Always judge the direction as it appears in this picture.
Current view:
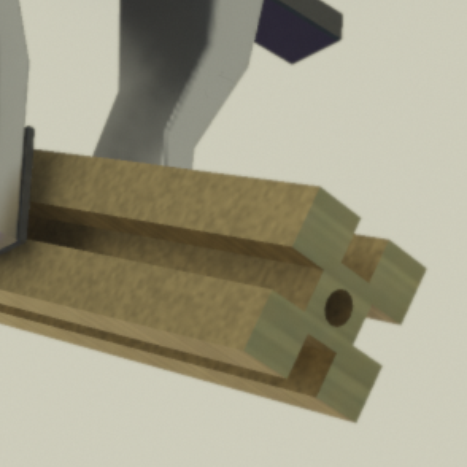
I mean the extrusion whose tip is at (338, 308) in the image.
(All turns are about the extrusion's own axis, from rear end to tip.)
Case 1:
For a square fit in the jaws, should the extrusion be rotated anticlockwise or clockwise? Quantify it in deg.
7.5 deg anticlockwise

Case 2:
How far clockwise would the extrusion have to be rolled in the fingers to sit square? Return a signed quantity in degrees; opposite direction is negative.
-7.5
